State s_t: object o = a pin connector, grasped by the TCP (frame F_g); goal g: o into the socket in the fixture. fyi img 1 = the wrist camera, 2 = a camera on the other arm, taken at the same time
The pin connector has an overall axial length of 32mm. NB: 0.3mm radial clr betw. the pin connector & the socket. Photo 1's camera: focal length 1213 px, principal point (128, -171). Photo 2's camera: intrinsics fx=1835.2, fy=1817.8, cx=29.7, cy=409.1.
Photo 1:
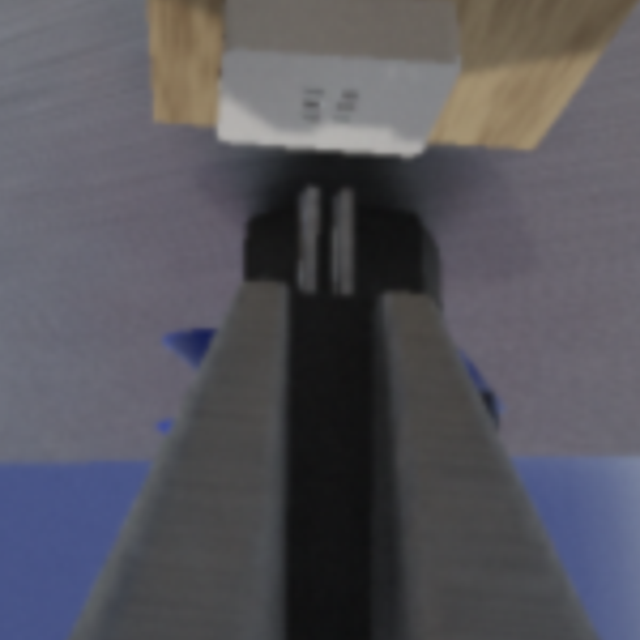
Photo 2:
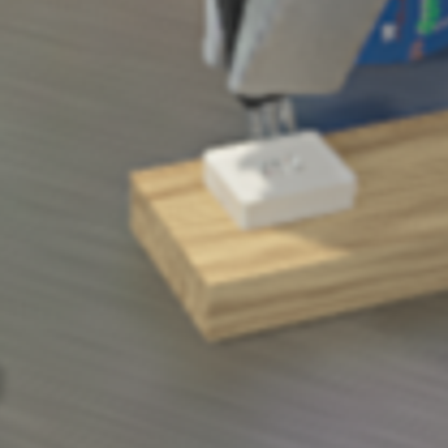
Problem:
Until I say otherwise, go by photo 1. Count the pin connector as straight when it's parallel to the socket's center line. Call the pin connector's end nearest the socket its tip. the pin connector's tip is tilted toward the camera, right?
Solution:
yes

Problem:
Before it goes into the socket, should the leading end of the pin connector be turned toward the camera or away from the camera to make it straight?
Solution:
away

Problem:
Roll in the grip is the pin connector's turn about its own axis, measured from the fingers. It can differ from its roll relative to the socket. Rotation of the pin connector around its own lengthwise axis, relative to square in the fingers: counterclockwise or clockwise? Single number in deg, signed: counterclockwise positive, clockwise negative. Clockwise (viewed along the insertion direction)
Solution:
0

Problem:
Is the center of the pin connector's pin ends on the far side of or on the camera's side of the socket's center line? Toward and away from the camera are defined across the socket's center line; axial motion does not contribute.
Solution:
Far side

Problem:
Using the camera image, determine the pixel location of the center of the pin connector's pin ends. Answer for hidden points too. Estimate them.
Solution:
(326, 192)

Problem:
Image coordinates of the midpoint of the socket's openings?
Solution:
(329, 106)

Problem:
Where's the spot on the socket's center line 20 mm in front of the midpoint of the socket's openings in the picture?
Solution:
(329, 385)

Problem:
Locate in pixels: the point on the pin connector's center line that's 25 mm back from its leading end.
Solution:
(318, 573)

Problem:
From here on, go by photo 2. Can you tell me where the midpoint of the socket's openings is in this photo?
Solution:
(279, 166)

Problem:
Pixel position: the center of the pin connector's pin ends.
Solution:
(273, 132)

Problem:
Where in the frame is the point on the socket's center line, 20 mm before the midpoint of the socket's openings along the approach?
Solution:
(284, 53)

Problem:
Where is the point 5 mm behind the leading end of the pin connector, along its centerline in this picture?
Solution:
(268, 106)

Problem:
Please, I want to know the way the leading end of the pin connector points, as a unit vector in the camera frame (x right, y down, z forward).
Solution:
[0.23, 0.73, 0.64]

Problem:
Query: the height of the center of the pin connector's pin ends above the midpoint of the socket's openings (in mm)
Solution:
6.3 mm

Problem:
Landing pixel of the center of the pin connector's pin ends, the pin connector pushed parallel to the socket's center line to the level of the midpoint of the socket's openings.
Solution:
(272, 167)

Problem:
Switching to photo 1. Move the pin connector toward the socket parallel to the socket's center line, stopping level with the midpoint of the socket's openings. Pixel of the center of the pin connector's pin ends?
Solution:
(326, 112)
